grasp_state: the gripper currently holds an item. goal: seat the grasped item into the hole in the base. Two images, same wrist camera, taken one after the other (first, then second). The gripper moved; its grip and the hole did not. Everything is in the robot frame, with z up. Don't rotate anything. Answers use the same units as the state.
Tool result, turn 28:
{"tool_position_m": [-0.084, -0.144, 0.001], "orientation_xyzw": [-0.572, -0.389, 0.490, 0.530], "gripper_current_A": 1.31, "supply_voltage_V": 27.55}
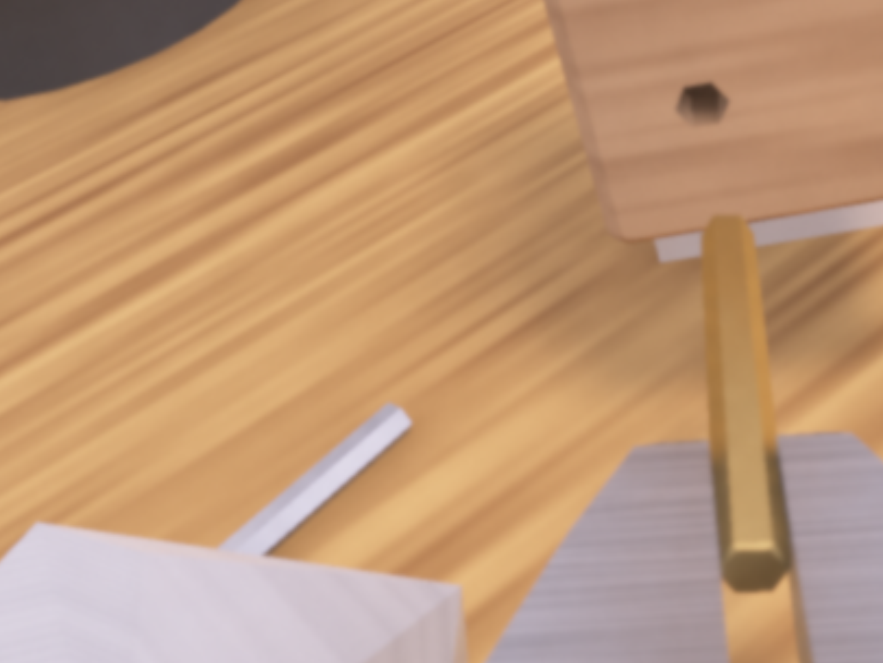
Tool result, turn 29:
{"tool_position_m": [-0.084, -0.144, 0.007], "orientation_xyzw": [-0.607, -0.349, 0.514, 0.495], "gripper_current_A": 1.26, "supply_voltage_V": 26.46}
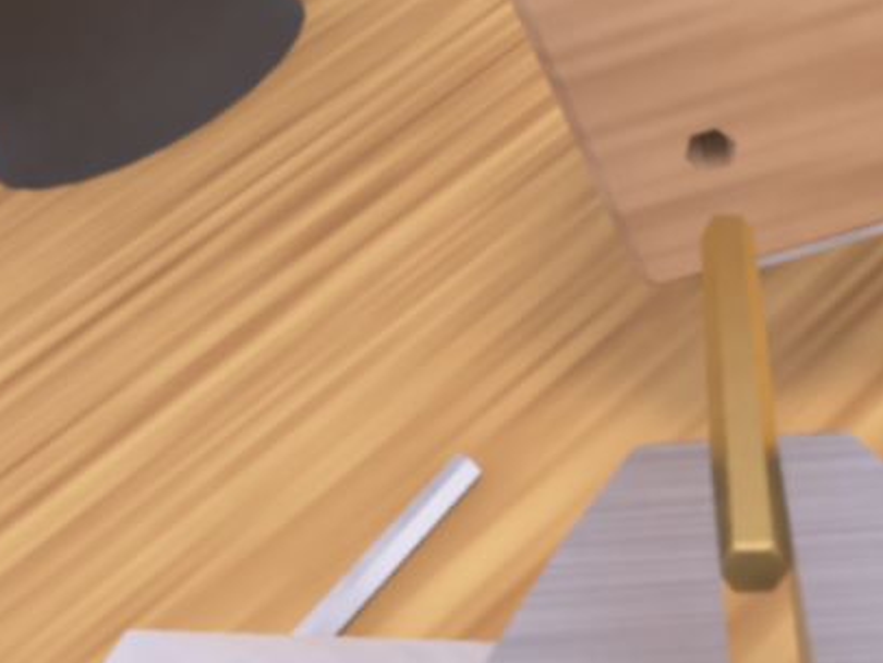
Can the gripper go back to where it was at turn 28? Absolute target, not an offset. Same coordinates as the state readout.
[-0.084, -0.144, 0.001]
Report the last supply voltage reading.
26.46 V
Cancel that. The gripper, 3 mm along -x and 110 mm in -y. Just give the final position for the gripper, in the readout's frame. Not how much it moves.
[-0.087, -0.254, 0.007]
